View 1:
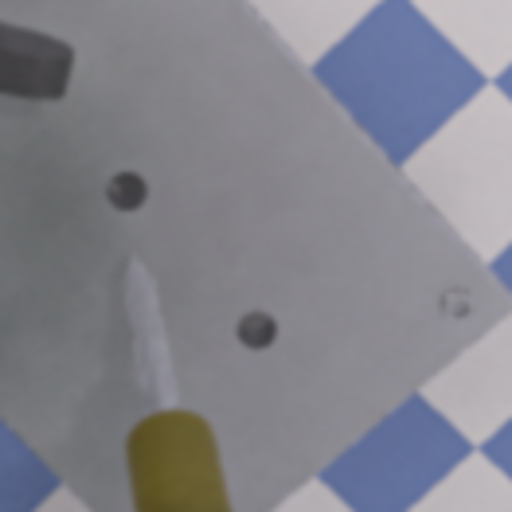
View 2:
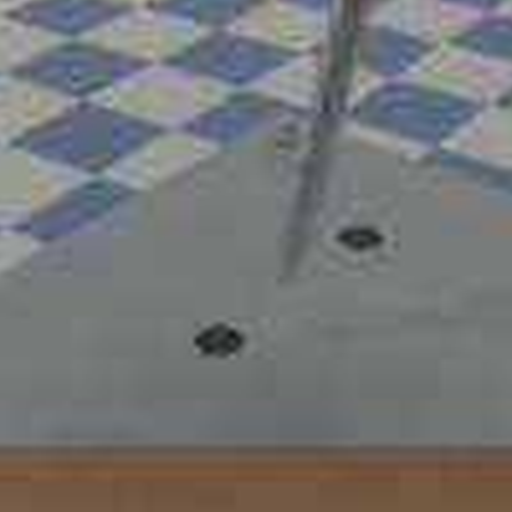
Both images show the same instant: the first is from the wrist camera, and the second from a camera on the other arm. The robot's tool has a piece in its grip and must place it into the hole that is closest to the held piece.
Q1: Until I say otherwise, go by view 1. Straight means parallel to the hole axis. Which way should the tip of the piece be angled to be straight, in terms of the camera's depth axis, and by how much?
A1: Away from the camera, 13.9°
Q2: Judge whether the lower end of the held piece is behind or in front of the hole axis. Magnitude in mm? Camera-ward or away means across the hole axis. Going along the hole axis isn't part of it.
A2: Behind, 6.3 mm
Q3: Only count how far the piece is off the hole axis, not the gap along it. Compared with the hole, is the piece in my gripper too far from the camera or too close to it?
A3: It's too far from the camera.
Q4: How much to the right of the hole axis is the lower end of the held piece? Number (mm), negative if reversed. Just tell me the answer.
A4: 0.1
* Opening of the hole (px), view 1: [127, 191]
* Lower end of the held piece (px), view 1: [133, 257]
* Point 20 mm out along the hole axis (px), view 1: [132, 254]
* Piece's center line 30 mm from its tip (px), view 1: [167, 428]
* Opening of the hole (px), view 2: [219, 341]
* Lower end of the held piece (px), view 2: [283, 284]
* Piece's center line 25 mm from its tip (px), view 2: [344, 37]
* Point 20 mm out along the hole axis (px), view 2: [216, 155]
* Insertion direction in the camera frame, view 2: [-0.03, 0.89, 0.46]
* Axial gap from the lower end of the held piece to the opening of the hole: 5.2 mm
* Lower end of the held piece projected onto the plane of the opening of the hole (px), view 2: [282, 329]
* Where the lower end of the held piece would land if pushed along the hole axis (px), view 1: [132, 241]
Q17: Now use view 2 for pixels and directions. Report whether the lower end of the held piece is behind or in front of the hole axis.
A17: Behind
